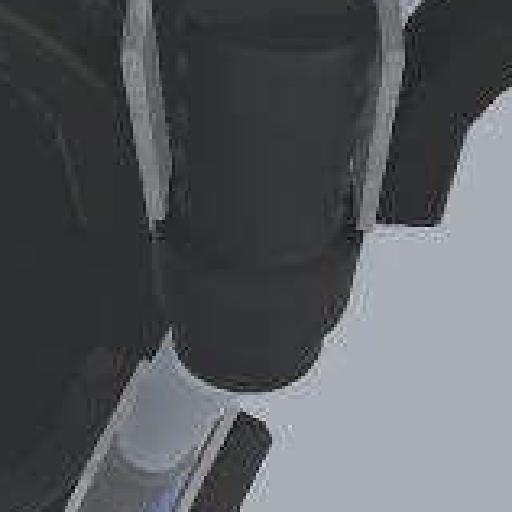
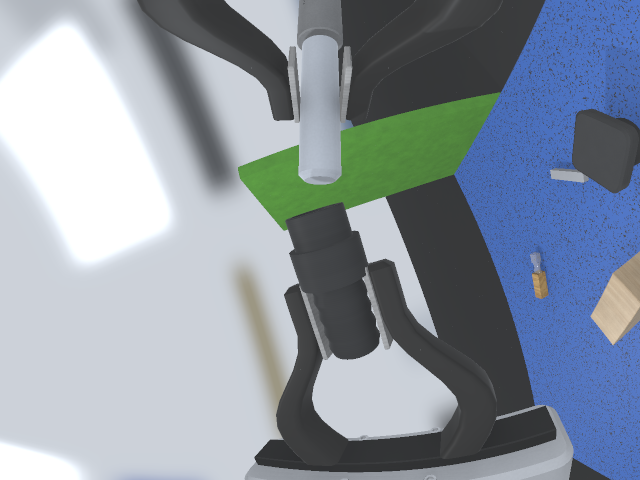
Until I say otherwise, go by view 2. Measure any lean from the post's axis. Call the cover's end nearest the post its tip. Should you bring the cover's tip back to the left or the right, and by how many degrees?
The right, 18°

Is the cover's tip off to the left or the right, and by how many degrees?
The left, 18°

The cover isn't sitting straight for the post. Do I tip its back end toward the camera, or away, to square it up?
Toward

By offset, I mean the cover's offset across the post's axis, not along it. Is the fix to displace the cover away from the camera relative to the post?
Yes

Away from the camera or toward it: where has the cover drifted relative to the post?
Toward it

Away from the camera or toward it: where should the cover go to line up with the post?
Away from it

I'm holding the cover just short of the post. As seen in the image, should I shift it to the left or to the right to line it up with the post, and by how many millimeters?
To the right, 2.0 mm
